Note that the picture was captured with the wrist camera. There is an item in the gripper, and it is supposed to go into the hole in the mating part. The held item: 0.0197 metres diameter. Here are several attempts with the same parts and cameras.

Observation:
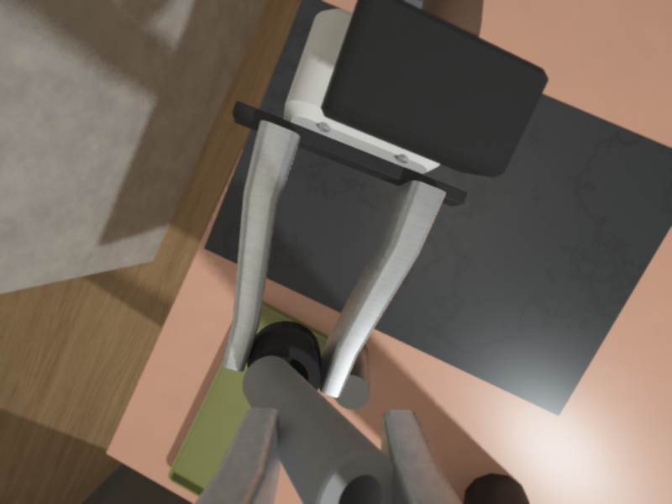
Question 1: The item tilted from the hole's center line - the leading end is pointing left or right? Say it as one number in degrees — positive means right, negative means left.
-18
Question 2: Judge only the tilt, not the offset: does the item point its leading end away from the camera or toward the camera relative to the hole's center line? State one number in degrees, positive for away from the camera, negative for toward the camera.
12
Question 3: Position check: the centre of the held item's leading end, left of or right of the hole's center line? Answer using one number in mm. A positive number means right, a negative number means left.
-5.9
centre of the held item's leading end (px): [268, 381]
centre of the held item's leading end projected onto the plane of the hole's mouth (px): [269, 375]

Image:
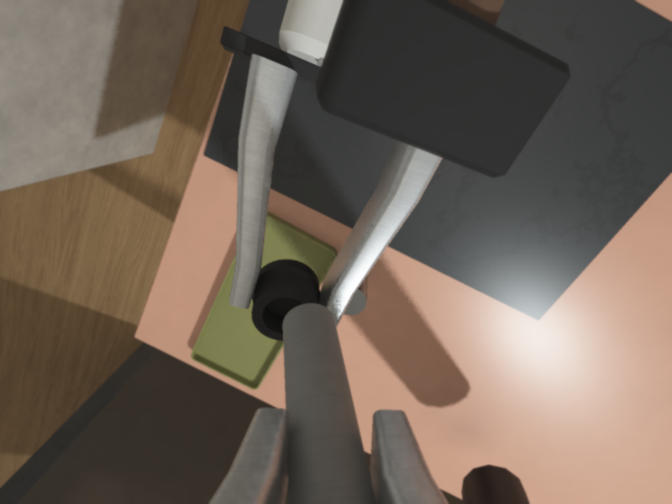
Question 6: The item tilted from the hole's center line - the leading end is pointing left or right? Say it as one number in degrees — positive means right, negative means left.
-3
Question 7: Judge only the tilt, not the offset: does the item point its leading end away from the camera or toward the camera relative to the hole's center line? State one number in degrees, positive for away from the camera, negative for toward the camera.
0
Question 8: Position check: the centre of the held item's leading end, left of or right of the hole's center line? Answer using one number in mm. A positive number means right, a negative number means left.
9.6
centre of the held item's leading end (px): [309, 324]
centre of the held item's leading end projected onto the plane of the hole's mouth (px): [307, 293]

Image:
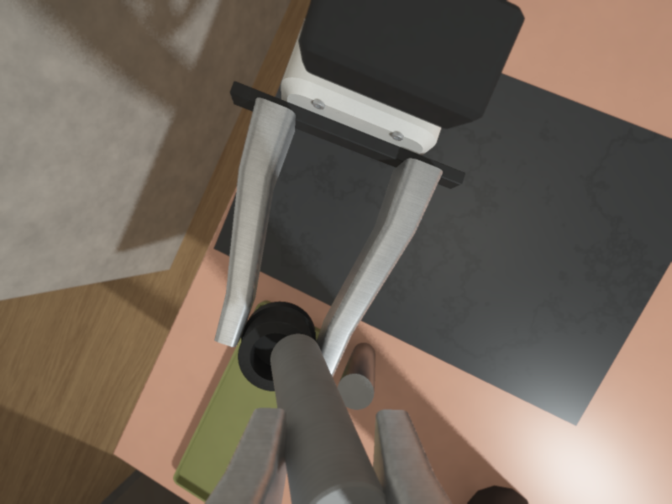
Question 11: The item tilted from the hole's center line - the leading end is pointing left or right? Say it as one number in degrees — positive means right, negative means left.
-10
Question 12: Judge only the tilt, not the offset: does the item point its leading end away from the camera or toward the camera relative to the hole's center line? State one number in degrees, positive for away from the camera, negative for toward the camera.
-1
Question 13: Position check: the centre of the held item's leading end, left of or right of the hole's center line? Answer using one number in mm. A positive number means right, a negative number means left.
7.9
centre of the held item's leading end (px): [296, 357]
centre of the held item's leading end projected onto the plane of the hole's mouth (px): [296, 355]

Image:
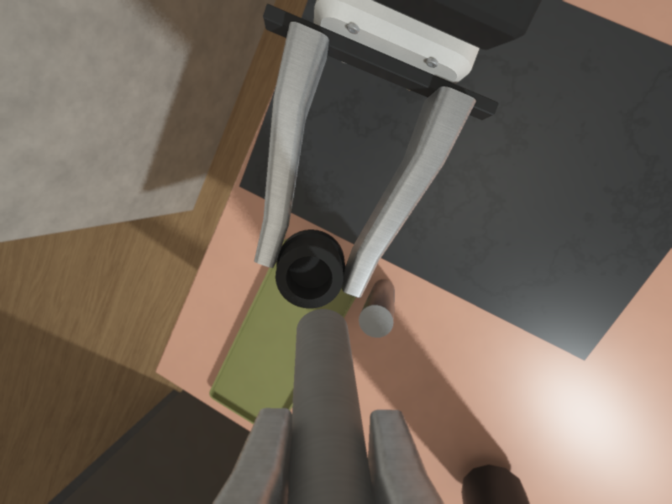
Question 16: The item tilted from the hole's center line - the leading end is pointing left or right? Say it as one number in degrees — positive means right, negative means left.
-3
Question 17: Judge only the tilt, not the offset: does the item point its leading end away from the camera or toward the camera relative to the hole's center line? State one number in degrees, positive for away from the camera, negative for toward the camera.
-8
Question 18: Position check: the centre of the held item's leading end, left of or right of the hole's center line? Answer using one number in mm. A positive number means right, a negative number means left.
6.9
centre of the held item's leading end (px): [322, 330]
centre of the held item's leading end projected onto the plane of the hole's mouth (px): [323, 304]
